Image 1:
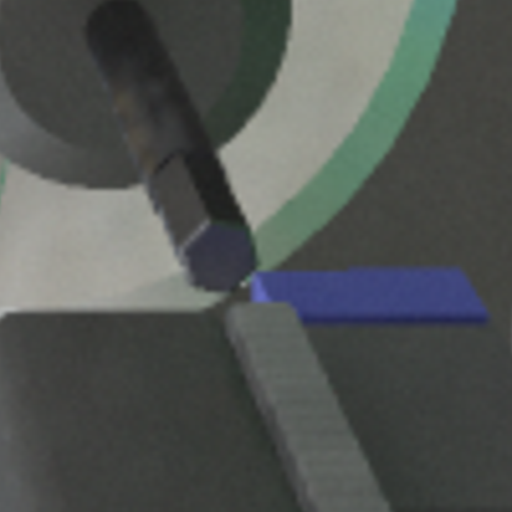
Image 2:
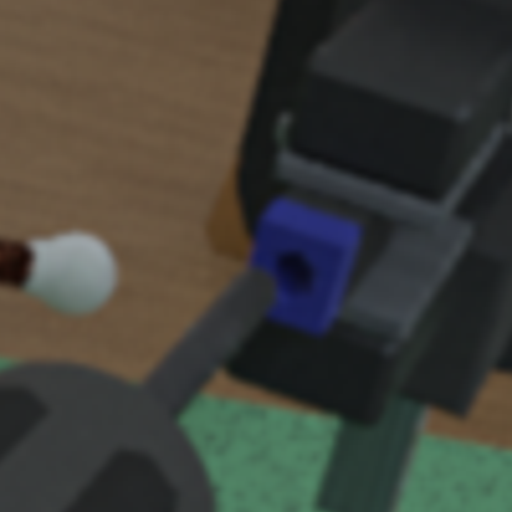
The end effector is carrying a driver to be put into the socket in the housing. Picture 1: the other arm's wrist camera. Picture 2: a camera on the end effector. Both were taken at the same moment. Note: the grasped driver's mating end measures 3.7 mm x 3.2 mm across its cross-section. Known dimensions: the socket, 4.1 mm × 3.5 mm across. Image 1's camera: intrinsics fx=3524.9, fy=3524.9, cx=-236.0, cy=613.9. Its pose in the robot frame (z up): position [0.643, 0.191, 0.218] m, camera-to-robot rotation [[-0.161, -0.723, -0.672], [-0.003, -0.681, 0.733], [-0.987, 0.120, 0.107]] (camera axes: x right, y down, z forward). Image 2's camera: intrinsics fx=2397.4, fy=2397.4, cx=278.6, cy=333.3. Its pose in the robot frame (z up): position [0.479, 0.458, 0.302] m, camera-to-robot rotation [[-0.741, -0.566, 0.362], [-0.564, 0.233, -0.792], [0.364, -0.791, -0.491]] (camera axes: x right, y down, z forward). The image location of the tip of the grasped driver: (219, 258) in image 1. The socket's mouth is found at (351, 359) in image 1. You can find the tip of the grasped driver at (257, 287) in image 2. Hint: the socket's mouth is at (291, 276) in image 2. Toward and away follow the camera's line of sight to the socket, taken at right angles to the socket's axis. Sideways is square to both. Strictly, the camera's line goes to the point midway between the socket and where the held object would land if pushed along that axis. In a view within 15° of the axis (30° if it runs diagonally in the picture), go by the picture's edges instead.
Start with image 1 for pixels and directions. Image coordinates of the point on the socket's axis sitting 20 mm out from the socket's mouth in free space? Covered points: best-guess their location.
(274, 207)
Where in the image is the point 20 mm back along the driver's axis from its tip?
(162, 127)
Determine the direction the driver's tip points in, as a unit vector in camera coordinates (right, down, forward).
[0.02, 0.41, -0.91]
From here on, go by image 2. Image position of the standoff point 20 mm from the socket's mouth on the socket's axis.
(219, 363)
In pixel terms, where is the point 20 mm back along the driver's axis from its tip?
(176, 381)
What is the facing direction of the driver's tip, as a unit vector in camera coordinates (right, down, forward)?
[0.27, -0.34, 0.90]
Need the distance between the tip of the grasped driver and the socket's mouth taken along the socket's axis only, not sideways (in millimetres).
12.3
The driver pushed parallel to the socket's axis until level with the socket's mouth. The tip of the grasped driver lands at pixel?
(299, 237)
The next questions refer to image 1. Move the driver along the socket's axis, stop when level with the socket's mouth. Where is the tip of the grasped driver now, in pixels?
(262, 355)
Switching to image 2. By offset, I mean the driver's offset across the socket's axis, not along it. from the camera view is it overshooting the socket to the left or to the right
to the right
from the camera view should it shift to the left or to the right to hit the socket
to the left
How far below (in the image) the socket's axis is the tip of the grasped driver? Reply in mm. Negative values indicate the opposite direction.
-3.5
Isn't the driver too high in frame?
Yes
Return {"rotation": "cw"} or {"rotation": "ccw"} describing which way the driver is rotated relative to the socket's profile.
{"rotation": "ccw"}
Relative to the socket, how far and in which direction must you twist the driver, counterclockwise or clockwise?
Twist it 13° clockwise.
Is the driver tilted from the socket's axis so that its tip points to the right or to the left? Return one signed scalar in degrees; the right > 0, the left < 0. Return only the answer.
0
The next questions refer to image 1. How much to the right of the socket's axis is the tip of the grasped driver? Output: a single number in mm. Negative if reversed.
-3.1
